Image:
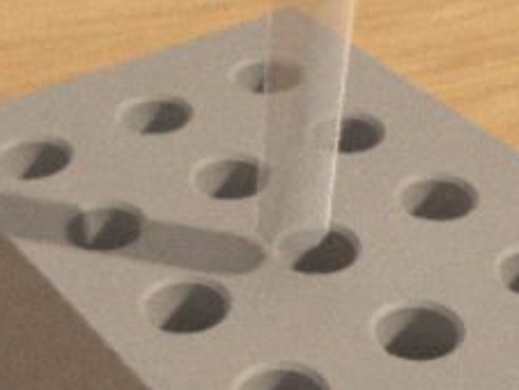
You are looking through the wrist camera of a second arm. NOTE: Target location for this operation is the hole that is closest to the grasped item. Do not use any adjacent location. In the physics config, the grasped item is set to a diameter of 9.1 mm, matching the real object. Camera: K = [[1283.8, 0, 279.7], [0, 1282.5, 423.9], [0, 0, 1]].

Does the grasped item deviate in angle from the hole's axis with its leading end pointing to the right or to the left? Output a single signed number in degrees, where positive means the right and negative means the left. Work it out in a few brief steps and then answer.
Leading end at (291, 231)
20 mm back along its center line: (303, 91)
If it were straight, that would be at (292, 88)
The difference has a component of 11.3 px to the right
At about 8.72 px/mm, that's 11.3 / 8.72 = 1.3 mm
Its top leans asin(1.3 / 20) = 4° that way, so its leading end points to the left
So: -4

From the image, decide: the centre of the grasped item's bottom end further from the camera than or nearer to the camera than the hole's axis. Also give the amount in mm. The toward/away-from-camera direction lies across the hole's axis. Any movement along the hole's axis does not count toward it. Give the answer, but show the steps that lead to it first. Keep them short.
Leading end at (291, 231), hole at (316, 246)
Gap along the axis ≈ 5.5 mm
Pushed straight in, it lands at (290, 266)
Its miss has a component of 19.6 px nearer to the camera
Scale that way ≈ 4.64 px/mm
Offset = 19.6 / 4.64 = 4.2 mm
So: nearer, 4.2 mm

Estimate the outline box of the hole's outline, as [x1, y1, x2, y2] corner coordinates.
[277, 224, 356, 270]

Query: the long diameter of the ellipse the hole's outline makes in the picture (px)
78 px

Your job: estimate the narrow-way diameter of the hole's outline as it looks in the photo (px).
47 px

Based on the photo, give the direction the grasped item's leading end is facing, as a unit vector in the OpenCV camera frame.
[-0.07, 0.70, 0.72]
